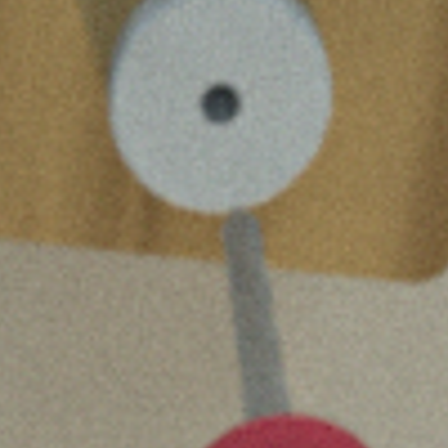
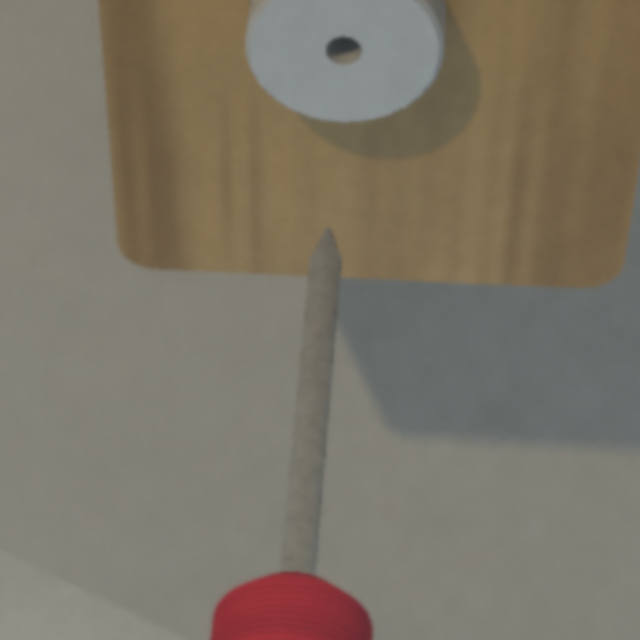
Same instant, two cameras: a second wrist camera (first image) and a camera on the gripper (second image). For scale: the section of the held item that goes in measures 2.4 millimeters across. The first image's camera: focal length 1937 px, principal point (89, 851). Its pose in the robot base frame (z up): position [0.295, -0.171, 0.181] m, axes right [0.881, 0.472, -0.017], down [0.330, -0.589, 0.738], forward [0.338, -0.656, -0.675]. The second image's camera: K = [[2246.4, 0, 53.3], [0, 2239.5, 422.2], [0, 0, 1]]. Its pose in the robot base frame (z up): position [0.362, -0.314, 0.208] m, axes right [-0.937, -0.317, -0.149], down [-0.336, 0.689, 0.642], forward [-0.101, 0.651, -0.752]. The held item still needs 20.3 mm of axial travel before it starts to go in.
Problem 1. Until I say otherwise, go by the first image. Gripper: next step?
It's lined up and straight, so guide it straight in.
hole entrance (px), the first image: (220, 104)
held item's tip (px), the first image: (237, 207)
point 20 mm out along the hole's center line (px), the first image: (237, 207)
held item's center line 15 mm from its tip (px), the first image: (253, 311)
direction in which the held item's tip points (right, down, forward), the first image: [0.00, -0.64, 0.77]
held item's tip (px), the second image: (328, 228)
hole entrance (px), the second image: (343, 50)
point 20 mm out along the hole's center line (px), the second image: (328, 224)
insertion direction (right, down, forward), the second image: [0.14, -0.75, 0.64]
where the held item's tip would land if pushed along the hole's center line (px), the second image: (343, 51)
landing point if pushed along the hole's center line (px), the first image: (220, 102)
